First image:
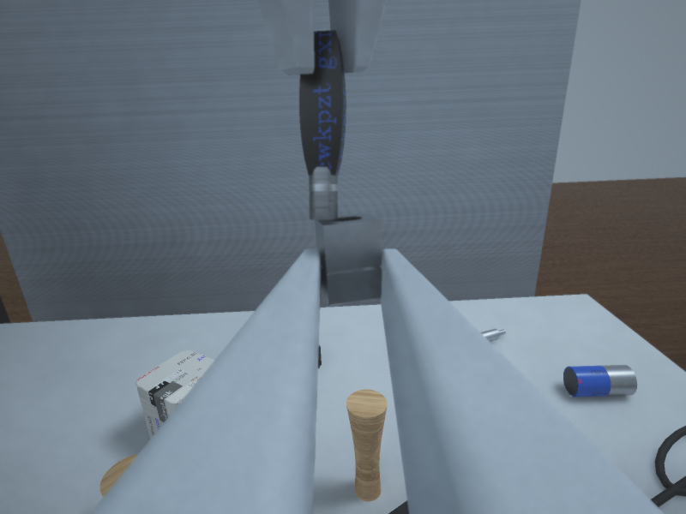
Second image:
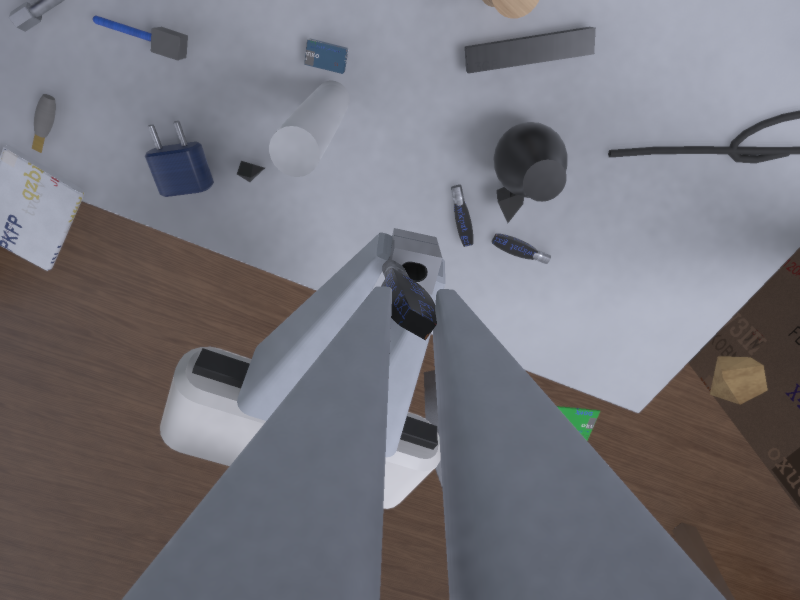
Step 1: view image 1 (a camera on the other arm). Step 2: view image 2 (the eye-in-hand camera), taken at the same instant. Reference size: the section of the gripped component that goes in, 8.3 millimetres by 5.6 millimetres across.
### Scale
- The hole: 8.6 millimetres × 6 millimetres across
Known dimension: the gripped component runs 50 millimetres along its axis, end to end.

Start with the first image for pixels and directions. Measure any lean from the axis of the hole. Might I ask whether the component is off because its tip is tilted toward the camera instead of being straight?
Yes
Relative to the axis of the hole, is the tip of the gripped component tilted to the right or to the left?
left
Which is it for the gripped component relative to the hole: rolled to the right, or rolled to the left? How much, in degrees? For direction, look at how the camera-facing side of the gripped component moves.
21° left
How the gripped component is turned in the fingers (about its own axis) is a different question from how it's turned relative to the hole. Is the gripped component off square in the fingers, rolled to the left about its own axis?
yes
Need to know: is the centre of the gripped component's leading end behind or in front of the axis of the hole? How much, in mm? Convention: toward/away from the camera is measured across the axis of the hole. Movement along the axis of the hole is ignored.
2.0 mm in front
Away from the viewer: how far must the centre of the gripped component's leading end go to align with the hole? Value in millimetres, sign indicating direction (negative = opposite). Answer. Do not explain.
2.0
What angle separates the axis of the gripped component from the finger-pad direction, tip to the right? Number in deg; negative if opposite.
-7
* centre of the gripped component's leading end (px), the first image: [323, 219]
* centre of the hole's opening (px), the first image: [346, 218]
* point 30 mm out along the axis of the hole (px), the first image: [340, 110]
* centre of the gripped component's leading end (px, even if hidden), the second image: [393, 269]
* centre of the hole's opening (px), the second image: [413, 271]
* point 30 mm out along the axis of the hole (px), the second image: [418, 310]
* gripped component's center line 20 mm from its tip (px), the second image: [401, 287]
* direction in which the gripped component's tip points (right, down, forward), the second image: [-0.12, -0.33, 0.93]
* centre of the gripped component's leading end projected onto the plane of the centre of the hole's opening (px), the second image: [393, 269]
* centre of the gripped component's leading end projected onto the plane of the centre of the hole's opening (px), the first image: [323, 221]
